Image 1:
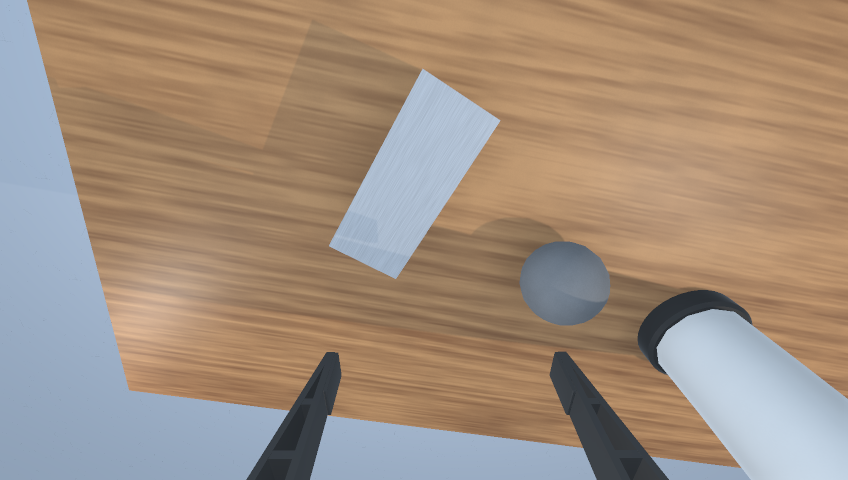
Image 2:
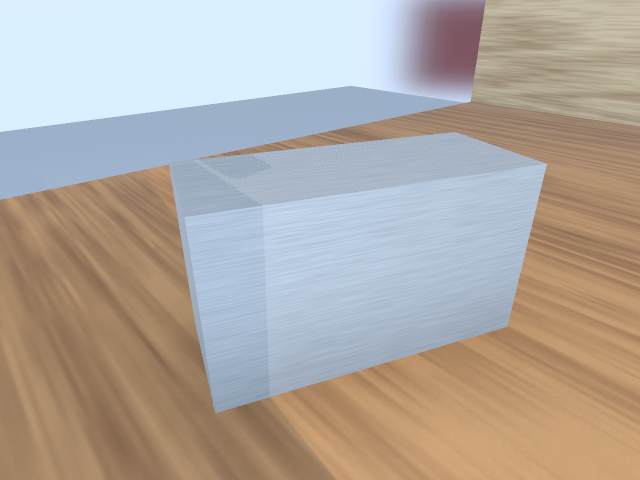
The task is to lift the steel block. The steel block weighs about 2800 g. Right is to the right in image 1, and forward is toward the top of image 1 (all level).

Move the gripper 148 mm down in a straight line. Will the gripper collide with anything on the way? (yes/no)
yes
